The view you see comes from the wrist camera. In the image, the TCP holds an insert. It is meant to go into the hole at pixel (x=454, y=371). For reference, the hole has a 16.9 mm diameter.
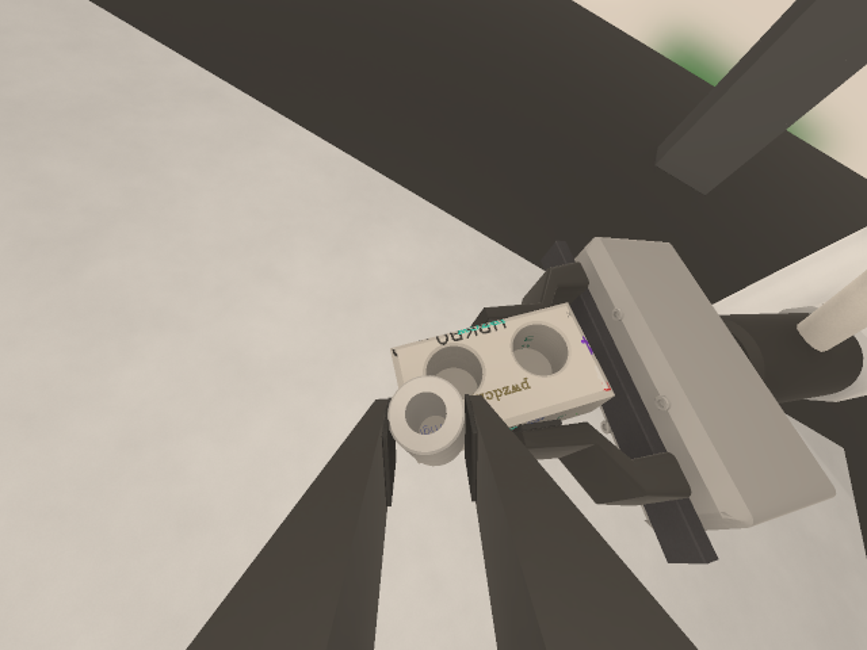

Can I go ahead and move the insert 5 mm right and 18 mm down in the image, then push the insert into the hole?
Not yet. That move goes the wrong way. Tilt the insert's back end 3° right, pivoting on its leading end. Shift the insert 5 mm right and 18 mm up in the image. Then push it straight in.
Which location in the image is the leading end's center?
[435, 432]
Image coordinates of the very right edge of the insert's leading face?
[466, 432]
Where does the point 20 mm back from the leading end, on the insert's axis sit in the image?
[427, 416]
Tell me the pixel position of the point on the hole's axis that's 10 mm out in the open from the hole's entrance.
[454, 359]
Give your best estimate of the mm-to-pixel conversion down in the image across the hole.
3.3
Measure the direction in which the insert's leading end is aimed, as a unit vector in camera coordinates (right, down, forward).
[0.06, 0.49, 0.87]
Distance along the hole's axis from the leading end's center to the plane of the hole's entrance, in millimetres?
2 mm
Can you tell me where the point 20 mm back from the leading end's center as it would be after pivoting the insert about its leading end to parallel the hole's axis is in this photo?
[432, 416]
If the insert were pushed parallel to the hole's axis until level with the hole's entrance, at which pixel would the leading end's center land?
[435, 433]
